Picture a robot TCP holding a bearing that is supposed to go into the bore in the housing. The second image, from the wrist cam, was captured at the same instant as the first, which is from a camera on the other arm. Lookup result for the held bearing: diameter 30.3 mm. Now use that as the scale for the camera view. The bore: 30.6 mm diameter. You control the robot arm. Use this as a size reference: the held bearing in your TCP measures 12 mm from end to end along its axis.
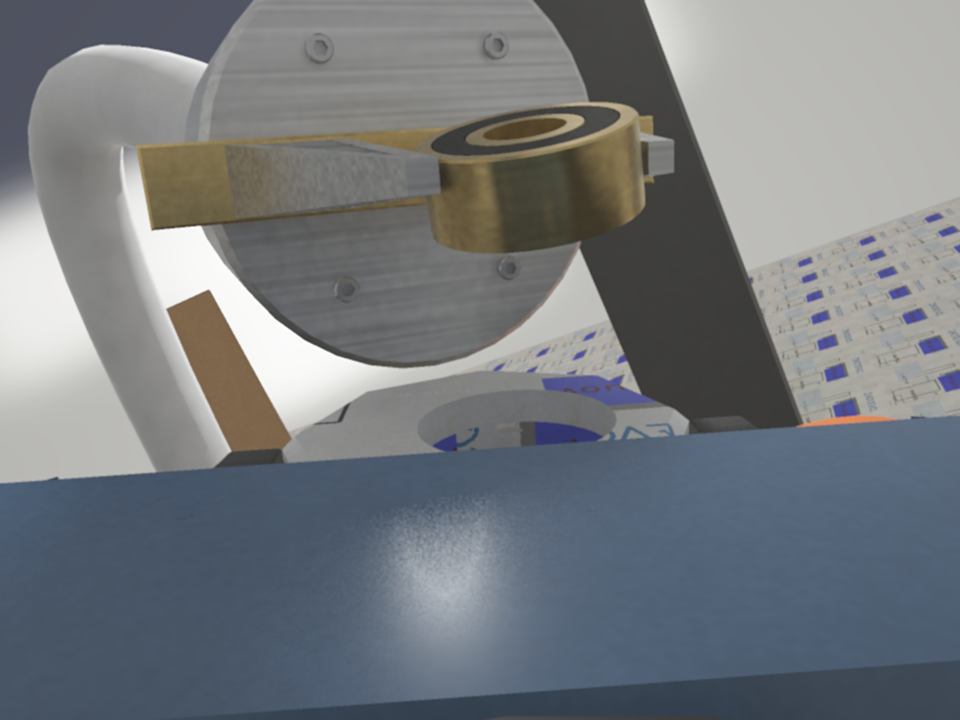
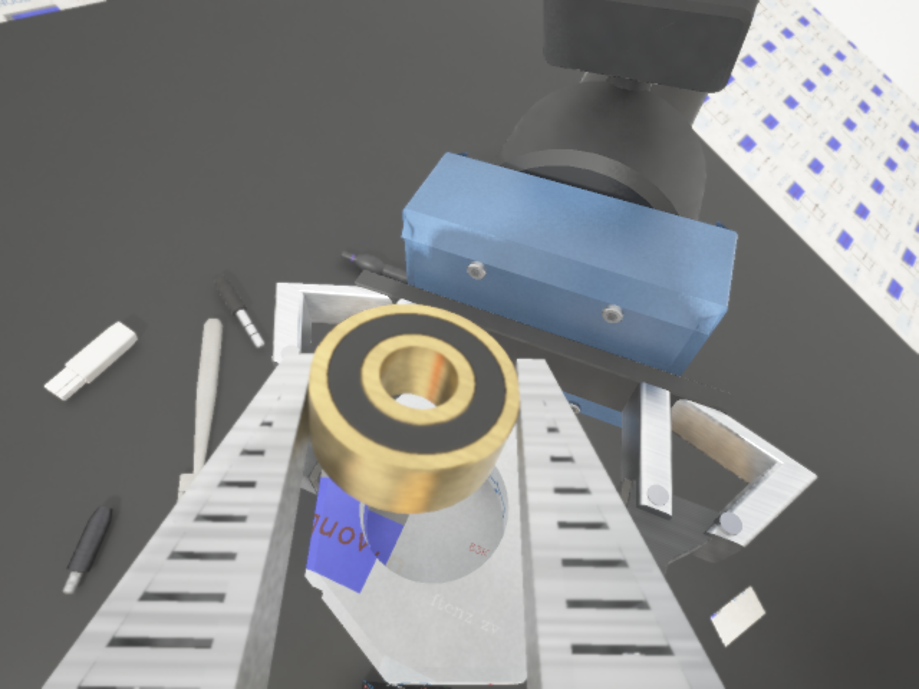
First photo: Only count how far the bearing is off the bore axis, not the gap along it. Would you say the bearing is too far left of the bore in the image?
No

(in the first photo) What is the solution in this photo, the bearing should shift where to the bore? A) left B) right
A

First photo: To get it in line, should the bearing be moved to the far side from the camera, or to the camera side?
To the far side from the camera, 1 mm.

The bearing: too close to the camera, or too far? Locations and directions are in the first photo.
Too close

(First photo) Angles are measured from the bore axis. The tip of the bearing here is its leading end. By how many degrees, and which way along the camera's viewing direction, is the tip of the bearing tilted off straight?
12° away from the camera

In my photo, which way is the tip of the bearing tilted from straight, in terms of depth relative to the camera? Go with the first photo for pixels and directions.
Away from the camera

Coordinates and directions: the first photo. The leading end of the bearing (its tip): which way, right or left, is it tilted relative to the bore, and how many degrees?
Right, 6°

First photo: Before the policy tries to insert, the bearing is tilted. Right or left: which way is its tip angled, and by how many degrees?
Right, 6 degrees

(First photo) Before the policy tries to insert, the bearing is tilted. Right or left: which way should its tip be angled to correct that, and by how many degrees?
Left, 6 degrees
